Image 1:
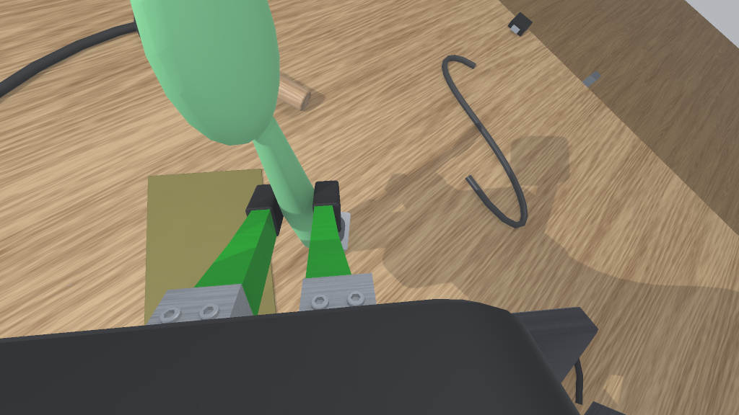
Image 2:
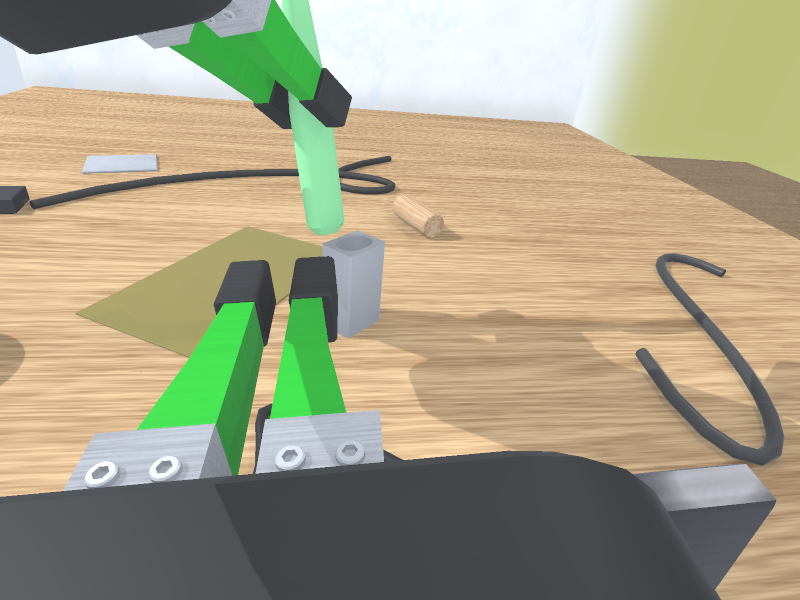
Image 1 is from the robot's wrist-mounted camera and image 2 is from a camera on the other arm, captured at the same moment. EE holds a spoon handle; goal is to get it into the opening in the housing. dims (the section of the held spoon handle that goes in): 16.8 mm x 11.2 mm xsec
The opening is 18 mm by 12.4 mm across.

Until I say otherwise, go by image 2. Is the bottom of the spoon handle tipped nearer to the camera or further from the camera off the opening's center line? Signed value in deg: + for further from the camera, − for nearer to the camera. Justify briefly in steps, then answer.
If it were straight, the spoon handle would be seen about 66° from end-on
It's seen about 75° from end-on
Its back end leans 75 - 66 = 9° further from the camera, so its bottom points nearer to the camera
=> -9
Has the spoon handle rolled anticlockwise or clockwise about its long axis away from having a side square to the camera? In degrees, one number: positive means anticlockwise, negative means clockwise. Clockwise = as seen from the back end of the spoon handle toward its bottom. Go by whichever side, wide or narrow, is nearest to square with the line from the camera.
22
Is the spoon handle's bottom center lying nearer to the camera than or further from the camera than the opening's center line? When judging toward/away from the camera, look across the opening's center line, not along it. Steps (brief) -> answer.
Image 2: bottom at (327, 232), opening at (354, 243)
Image 1: bottom at (315, 235), opening at (334, 229)
Let g be the gap along the axis, d the offset away from image 2's camera, and s the offset to the right in image 2
s ≈ -12.1 mm
In image 2 it looks 4.0 mm out along the axis: 0.91 g + 0.42 d + 0.01 s = 4.0
In image 1 it looks -7.9 mm across the axis (right is positive): -0.89 d + 0.45 s = -7.9
Solving: g = 3.3 mm, d = 2.8 mm
=> Further
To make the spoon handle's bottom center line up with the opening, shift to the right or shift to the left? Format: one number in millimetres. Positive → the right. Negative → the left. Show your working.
Bottom at (327, 232), opening at (354, 243)
Gap along the axis ≈ 3.3 mm
Pushed straight in, it lands at (327, 239)
Its miss has a component of 27.4 px to the left
Scale that way ≈ 2.27 px/mm
Offset = 27.4 / 2.27 = 12.1 mm
=> 12.1
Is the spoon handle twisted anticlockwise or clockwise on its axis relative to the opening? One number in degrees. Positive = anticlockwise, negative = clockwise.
-20
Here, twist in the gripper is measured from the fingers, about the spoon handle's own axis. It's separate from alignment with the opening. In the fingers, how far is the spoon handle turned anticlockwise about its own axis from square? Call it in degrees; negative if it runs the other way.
-29
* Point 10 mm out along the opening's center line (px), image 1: (336, 224)
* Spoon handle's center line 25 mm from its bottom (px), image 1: (308, 222)
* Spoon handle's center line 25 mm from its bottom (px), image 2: (319, 174)
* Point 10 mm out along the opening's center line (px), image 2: (355, 221)
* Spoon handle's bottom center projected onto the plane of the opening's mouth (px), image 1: (314, 237)
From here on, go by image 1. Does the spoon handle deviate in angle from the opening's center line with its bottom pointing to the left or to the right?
Right
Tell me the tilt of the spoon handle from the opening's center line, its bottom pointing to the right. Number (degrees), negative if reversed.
11
